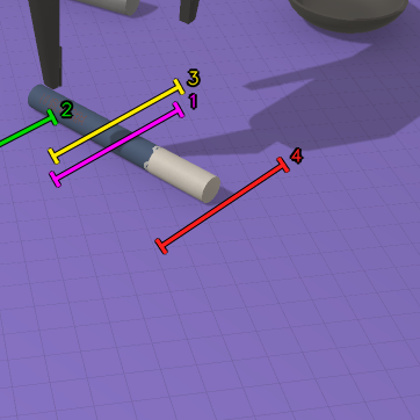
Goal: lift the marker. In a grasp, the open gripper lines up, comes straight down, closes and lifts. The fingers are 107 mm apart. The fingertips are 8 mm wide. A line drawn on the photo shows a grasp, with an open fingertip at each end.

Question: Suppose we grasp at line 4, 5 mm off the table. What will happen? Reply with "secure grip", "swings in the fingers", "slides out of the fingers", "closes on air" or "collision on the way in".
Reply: closes on air
